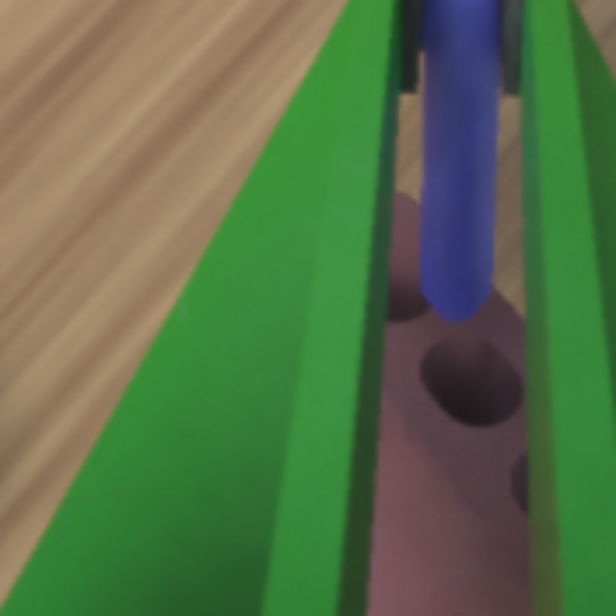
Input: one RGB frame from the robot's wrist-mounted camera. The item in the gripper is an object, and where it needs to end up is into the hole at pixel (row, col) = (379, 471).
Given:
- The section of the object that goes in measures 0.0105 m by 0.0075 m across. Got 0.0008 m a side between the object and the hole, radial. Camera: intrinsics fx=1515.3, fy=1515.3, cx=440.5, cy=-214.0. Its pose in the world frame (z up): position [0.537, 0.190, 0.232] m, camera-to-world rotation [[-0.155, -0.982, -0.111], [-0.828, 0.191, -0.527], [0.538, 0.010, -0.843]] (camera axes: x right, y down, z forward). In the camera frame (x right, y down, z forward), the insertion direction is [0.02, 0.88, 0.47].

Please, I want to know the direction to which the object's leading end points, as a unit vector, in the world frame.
[-0.90, -0.10, -0.42]
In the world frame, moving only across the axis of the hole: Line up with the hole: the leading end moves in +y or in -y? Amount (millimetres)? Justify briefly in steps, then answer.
Move right ≈ 1.4 mm, along [-0.14, -0.83, 0.55]
Move away from the camera ≈ -9.6 mm, along [0.36, -0.55, -0.75]
y: 1.4 × -0.83 + -9.6 × -0.55 = 4.1 mm
Final answer: 4.1 mm +y
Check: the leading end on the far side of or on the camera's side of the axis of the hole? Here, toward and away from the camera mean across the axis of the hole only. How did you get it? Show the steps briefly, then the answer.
Leading end at [456, 297], hole at [471, 379]
Gap along the axis ≈ 1.5 mm
Pushed straight in, it lands at [456, 307]
Its miss has a component of 72.9 px away from the camera
Scale that way ≈ 7.58 px/mm
Offset = 72.9 / 7.58 = 9.6 mm
Final answer: Far side
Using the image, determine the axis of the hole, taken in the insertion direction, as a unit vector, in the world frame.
[-0.92, -0.10, -0.38]
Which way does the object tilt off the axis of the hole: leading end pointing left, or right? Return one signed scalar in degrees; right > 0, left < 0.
-2
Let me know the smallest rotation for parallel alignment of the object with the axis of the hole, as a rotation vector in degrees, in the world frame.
[0, 3, 0]
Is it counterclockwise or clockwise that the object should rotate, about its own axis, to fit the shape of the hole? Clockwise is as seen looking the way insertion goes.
Counterclockwise
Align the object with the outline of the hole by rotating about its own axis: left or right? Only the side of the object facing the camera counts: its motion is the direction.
Right
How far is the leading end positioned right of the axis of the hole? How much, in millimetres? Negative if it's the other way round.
-1.4
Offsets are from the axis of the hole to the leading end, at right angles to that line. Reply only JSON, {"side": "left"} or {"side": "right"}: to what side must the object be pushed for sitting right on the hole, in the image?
{"side": "right"}
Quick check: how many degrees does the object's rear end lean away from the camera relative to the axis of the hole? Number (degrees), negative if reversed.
-2
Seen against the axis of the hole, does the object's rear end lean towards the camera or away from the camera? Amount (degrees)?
2° towards
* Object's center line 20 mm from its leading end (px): [458, 159]
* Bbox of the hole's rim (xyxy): [419, 335, 524, 427]
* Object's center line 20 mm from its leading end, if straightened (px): [453, 154]
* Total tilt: 3°
